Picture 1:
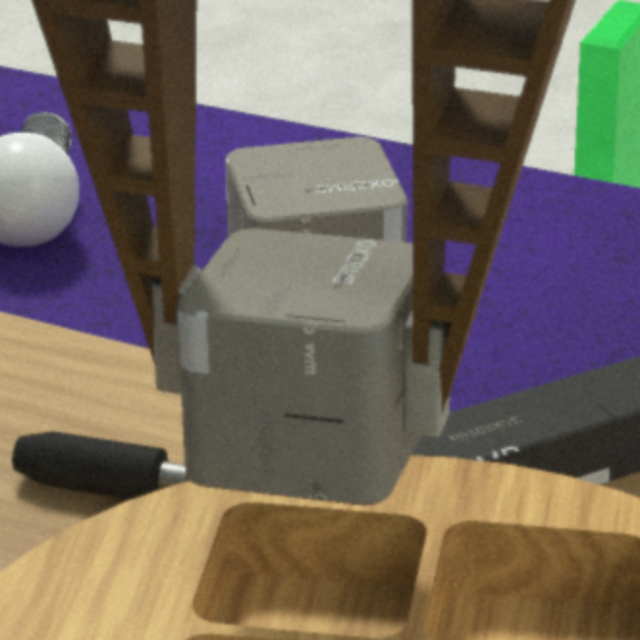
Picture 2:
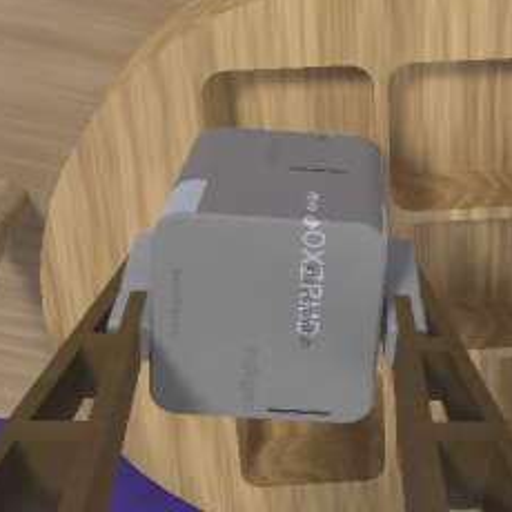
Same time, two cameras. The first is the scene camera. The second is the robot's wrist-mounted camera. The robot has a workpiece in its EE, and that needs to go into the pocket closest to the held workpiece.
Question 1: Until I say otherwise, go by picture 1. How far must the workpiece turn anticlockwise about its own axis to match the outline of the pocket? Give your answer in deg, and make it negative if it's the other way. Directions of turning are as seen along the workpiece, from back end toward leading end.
6

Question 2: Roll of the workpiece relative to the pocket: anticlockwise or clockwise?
clockwise

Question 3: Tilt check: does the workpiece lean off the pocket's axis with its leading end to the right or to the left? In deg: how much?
right, 1 deg

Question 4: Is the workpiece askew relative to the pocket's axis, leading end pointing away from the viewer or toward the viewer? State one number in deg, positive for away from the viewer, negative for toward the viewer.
-5

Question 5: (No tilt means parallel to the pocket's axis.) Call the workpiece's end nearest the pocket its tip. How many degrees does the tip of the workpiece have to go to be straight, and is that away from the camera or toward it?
5°, away from the camera
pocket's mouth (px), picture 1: x=311, y=567
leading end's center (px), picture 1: x=309, y=448
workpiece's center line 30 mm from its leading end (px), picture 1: x=305, y=297
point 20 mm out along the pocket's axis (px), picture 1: x=310, y=477
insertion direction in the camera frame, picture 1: [0.01, 0.86, 0.50]
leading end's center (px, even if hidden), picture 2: x=284, y=215
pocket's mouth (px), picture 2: x=291, y=145
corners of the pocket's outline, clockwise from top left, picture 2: x=199, y=71, x=373, y=64, x=378, y=213, x=214, y=221
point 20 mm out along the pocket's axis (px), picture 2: x=286, y=192
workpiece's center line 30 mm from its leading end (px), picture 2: x=268, y=307
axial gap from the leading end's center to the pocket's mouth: 26.8 mm
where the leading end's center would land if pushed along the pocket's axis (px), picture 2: x=291, y=148
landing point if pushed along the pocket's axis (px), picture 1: x=310, y=570

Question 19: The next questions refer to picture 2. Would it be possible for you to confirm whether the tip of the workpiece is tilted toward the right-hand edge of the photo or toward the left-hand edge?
It is tilted toward the right-hand edge.

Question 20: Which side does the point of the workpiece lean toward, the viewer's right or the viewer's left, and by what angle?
The viewer's right, 2°
